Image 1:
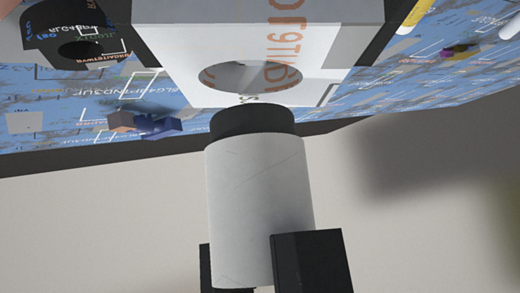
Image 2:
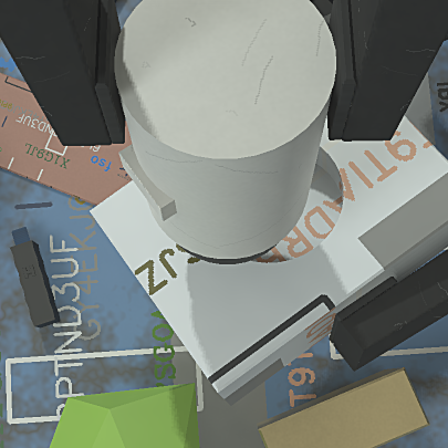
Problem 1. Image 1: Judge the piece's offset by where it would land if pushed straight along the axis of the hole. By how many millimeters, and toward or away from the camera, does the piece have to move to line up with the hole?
8.9 mm toward the camera.
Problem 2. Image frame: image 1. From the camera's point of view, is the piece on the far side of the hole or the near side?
The far side
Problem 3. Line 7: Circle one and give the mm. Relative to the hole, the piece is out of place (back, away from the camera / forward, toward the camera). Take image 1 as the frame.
Back, away from the camera, 8.9 mm
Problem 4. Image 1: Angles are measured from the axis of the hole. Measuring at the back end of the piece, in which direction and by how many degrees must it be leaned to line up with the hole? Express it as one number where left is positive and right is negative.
+4.9°
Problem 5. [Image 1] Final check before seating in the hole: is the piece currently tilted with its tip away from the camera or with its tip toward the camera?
It is tilted with its tip 7.4° away from the camera.
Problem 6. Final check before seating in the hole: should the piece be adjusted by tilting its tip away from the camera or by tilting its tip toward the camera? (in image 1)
It should be adjusted by tilting its tip 7.4° toward the camera.
